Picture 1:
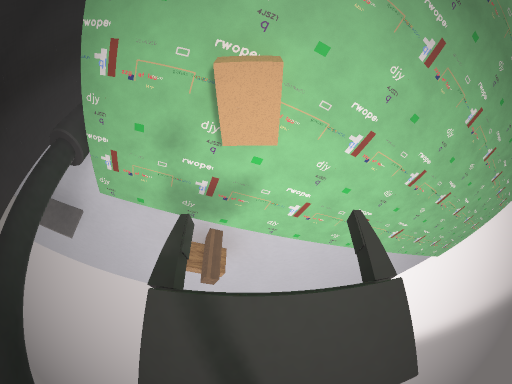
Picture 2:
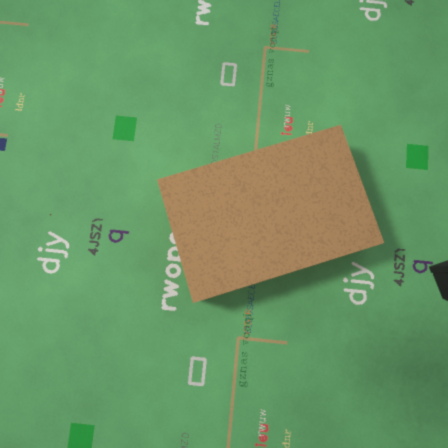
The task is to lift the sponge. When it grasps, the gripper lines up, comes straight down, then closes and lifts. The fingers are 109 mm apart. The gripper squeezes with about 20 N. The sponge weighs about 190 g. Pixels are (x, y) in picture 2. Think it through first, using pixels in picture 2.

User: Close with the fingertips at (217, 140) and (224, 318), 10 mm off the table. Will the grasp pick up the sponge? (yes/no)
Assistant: Way in: clear.
The fingers overlap it by 20 mm from their tips.
Width at the pads: 76 mm
Once gripped, the pads press on it about 15° from head-on.
Weight: about 190 g
Center of mass: (266, 215), 28 mm horizontally from the middle of where it's gripped
The pads can hold that.
Answer: yes
